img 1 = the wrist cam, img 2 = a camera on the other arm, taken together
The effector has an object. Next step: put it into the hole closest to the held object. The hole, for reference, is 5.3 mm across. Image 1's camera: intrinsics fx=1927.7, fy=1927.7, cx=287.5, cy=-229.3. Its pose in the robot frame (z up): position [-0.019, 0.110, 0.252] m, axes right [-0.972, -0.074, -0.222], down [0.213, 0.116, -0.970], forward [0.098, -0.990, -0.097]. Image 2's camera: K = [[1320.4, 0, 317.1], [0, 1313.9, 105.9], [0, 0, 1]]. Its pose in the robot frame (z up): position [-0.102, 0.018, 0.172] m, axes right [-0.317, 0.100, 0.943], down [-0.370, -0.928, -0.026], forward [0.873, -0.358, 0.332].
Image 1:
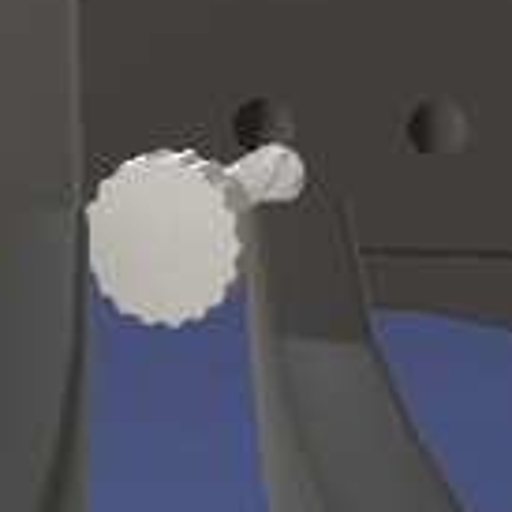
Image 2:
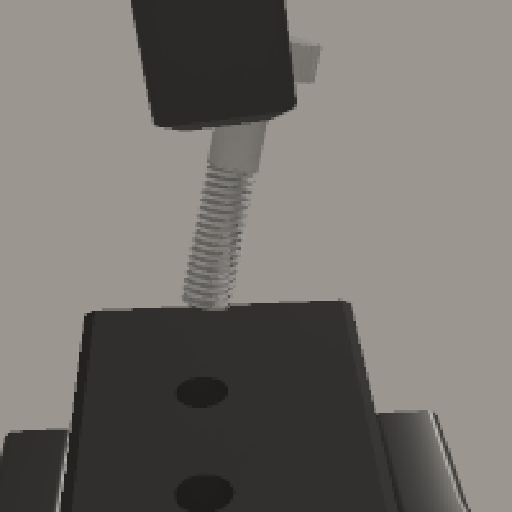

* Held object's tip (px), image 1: (277, 172)
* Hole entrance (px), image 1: (263, 126)
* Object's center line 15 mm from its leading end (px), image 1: (216, 208)
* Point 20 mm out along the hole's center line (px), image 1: (246, 224)
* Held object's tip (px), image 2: (205, 302)
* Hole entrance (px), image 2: (201, 391)
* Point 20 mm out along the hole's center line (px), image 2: (195, 215)
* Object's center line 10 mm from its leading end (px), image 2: (225, 202)
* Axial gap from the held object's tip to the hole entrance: 12 mm
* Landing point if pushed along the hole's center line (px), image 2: (208, 403)
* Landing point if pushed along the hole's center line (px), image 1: (285, 119)

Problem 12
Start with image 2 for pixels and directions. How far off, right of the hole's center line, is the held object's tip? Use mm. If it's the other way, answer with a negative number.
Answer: 1

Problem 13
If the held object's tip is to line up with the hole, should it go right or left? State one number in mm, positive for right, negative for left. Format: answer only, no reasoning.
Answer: -1

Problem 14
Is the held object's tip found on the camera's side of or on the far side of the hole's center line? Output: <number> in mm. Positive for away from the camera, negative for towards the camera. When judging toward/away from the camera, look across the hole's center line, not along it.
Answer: -2

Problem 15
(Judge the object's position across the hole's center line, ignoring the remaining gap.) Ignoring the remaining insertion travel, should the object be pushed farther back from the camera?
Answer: Yes.

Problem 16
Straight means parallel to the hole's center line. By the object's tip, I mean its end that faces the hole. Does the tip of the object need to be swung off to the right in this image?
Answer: Yes.

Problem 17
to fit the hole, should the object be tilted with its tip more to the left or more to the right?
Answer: right

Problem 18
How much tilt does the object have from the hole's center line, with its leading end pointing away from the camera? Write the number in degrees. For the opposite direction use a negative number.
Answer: -15

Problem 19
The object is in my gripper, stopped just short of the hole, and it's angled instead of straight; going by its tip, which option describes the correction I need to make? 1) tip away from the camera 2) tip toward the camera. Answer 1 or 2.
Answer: 1
